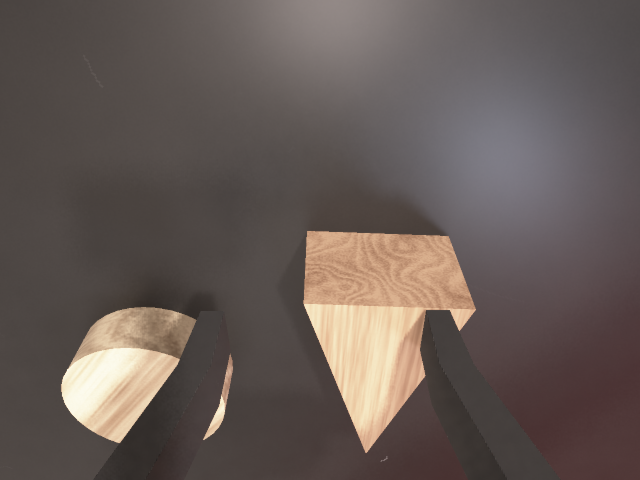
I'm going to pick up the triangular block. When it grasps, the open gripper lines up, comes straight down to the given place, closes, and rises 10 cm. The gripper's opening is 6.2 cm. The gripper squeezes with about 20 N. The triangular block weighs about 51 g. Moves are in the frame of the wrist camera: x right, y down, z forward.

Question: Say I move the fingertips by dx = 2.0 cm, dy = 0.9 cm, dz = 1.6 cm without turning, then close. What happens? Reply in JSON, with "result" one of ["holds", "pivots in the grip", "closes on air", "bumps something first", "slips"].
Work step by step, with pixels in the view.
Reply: Open fingertips: (292, 349) and (468, 349)
Their height above the table: 3.3 cm
Way in: clear.
The fingers overlap it by 0.7 cm from their tips.
Width at the pads: 4.0 cm
Once gripped, the pads press on it about 20° from head-on.
Weight: about 51 g
Center of mass: (375, 322), 0.1 cm horizontally from the middle of where it's gripped
The pads can hold that.
Answer: {"result": "holds"}
